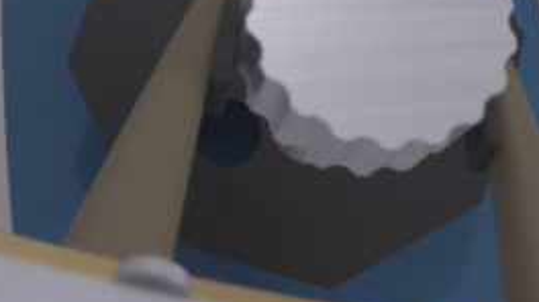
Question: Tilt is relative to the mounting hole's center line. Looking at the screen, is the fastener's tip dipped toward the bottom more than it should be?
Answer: Yes
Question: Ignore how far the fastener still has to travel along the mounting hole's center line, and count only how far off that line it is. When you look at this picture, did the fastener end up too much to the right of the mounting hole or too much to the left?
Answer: right
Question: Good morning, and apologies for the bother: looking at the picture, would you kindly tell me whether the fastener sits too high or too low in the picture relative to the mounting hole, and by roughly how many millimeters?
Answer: Too low, by 2 mm
